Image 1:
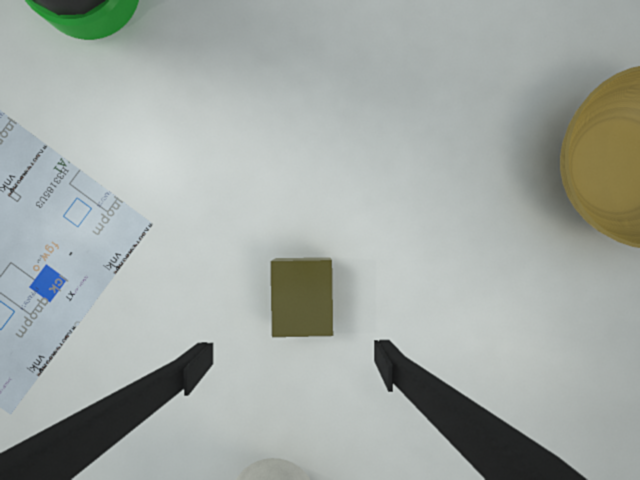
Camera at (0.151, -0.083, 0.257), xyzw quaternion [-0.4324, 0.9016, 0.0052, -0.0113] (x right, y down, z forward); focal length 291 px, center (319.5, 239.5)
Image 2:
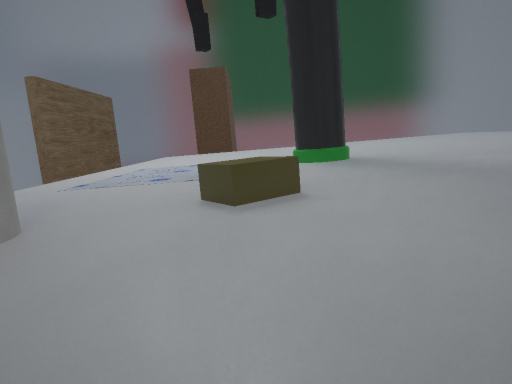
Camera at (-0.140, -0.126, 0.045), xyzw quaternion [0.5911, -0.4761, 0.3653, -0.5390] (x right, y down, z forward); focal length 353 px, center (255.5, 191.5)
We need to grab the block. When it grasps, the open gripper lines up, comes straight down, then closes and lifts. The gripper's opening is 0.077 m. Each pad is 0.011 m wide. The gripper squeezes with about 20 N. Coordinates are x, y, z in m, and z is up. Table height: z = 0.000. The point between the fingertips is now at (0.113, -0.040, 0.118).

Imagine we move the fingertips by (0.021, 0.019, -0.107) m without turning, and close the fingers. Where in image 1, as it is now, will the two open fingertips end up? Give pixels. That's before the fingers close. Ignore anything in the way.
(225, 296) and (316, 295)

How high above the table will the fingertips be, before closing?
0.010 m

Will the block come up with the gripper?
No.

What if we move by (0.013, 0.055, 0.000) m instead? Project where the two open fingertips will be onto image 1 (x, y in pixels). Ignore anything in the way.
(107, 403) and (268, 400)

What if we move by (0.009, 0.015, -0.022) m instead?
(196, 341) and (335, 339)

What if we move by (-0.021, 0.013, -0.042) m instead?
(242, 363) and (364, 361)

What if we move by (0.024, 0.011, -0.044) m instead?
(199, 306) and (322, 304)
